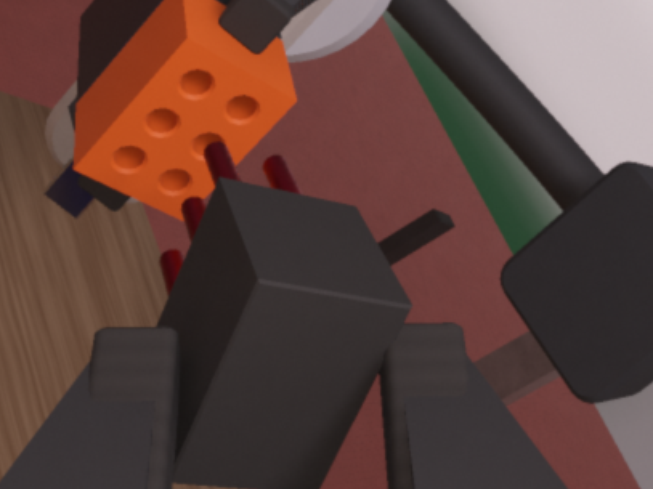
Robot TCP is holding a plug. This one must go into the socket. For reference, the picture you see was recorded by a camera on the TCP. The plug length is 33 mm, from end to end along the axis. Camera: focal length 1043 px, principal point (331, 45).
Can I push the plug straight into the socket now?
No. Swing the plug's back end 7° left and 9° away from the camera, pivoting on its leading end. Turn it 15° clockwise, as seen from its back end. Move the plug 4 mm left and 3 mm away from the camera. Then slide it straight in.
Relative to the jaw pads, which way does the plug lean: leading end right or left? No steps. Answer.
Left
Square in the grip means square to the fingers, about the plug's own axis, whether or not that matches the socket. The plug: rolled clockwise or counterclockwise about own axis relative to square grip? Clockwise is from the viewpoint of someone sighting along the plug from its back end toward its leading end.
Clockwise
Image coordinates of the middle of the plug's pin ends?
(222, 212)
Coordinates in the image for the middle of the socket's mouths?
(185, 135)
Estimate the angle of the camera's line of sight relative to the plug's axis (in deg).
36
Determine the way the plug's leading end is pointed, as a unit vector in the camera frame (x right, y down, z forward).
[-0.29, -0.41, 0.86]
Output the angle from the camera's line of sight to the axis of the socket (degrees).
39
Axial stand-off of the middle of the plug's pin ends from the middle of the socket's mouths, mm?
20 mm
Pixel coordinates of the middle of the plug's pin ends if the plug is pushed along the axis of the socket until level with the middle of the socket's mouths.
(210, 117)
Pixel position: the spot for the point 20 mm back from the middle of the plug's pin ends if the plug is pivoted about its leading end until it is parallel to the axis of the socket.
(238, 336)
